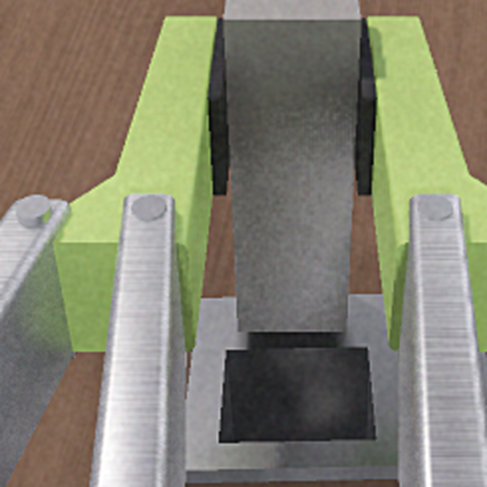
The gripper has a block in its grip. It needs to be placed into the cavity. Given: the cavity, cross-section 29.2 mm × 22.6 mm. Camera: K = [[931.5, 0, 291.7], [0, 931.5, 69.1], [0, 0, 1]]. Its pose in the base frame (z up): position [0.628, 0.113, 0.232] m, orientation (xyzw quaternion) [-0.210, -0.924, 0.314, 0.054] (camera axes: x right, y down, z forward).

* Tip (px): (292, 303)
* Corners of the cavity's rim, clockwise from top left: (225, 349), (367, 346), (376, 439), (218, 443)
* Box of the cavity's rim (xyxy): [218, 346, 376, 443]
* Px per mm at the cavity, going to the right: 5.1
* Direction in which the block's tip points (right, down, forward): [0.00, 0.84, 0.54]

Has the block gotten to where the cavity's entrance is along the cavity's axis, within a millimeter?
No
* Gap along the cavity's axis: 3.8 mm
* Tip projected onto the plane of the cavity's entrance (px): (292, 316)

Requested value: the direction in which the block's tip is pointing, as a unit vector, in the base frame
[0.17, 0.30, -0.94]

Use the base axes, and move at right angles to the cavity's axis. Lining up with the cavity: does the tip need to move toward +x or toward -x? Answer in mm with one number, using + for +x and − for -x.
7.0

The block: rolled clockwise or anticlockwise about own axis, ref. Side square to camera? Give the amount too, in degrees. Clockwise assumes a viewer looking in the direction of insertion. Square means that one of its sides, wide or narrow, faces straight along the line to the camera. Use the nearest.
0 degrees

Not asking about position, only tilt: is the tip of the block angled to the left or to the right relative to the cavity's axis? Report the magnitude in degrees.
Left, 2 degrees

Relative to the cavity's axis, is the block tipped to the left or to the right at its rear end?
Right

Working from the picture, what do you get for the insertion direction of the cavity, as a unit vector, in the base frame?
[0.16, 0.35, -0.92]

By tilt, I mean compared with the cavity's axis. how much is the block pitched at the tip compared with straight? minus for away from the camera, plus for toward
-3°

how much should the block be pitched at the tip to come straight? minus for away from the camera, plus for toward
+3°

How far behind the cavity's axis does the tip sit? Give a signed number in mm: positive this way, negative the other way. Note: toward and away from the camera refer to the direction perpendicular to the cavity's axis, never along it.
20.4
